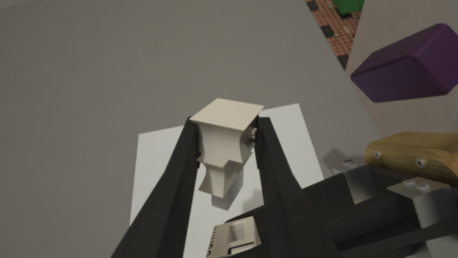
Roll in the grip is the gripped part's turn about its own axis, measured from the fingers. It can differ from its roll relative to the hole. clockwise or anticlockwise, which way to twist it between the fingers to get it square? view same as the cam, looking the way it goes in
anticlockwise
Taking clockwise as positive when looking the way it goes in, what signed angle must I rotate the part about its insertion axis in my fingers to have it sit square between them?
-24°
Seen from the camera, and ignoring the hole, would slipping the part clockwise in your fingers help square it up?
No
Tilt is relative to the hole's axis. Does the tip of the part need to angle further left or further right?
Further right
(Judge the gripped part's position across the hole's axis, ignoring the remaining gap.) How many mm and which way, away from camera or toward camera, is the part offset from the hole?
3.0 mm toward the camera.
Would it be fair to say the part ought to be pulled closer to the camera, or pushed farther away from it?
pushed
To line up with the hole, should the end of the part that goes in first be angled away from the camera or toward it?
toward
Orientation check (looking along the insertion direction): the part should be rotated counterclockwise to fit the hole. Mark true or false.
True
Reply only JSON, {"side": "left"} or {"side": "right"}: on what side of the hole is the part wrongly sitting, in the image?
{"side": "right"}
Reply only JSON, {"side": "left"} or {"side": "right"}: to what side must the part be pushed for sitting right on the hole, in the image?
{"side": "left"}
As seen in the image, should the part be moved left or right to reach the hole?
Left
